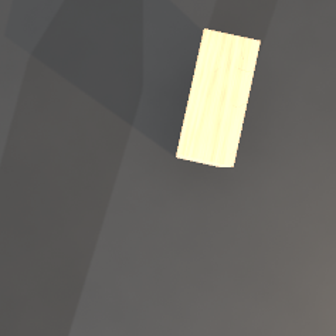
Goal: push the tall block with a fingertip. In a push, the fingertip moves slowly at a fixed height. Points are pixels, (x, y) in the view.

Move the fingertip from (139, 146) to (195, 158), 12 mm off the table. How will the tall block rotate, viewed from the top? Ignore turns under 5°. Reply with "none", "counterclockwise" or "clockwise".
counterclockwise
